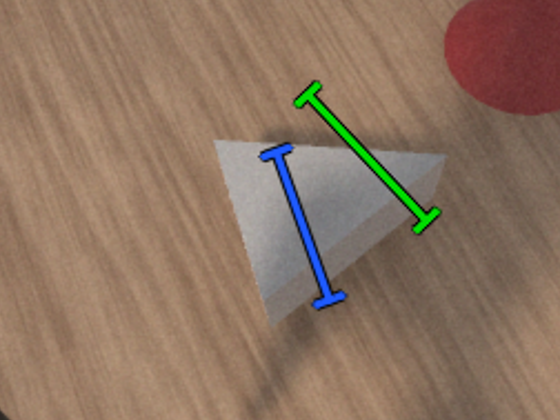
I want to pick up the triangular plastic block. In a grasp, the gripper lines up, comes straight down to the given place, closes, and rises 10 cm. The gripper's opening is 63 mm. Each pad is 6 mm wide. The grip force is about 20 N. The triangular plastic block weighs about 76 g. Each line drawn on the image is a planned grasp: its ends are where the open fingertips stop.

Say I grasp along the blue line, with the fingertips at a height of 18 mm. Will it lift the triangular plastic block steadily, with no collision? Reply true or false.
true
